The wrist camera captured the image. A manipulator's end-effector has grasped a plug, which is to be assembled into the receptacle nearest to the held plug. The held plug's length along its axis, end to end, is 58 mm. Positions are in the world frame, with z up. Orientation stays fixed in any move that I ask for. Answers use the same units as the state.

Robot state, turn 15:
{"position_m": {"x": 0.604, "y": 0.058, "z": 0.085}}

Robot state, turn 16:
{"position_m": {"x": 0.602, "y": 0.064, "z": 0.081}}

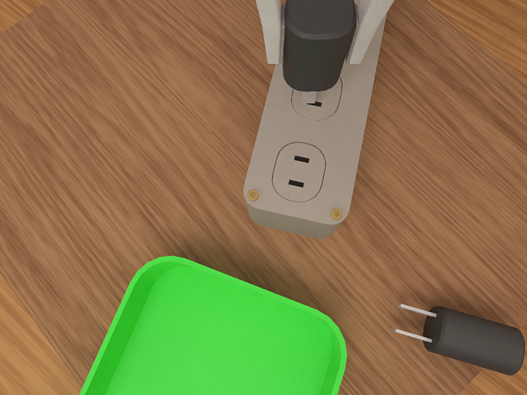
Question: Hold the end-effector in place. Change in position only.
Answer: {"x": 0.000, "y": 0.000, "z": 0.000}
